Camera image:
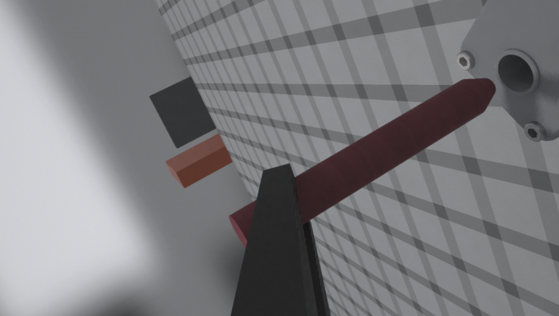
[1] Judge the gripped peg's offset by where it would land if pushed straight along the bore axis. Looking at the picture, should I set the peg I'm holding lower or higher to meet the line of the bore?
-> lower
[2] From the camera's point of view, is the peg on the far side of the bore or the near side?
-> The near side
